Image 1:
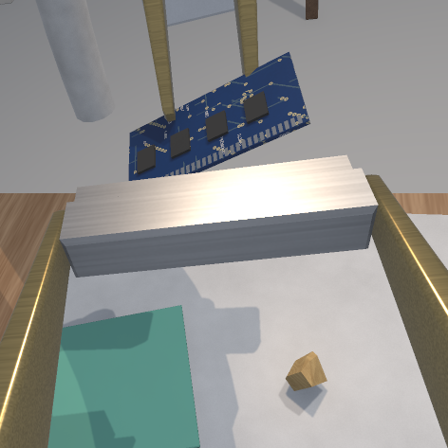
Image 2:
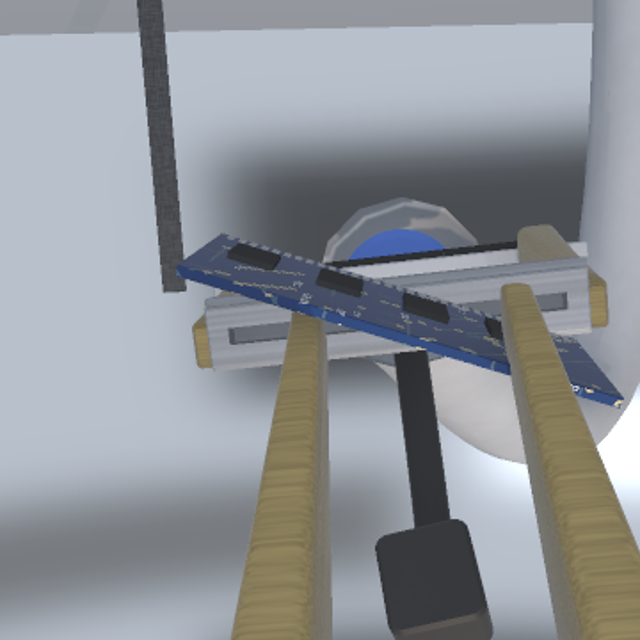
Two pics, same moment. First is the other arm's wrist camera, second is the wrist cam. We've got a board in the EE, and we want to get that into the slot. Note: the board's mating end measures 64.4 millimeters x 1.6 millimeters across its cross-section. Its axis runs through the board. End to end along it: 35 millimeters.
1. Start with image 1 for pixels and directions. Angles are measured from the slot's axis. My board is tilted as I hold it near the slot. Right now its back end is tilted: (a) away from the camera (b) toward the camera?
b

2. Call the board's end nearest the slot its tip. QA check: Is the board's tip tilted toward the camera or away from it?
The tip is tilted 8° away from the camera.

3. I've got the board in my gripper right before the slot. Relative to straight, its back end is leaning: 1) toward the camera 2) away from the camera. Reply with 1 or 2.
1

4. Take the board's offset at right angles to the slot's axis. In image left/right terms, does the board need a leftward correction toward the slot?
Yes

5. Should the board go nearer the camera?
Yes

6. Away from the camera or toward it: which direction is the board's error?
Away from the camera.

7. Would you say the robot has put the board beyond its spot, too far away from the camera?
Yes
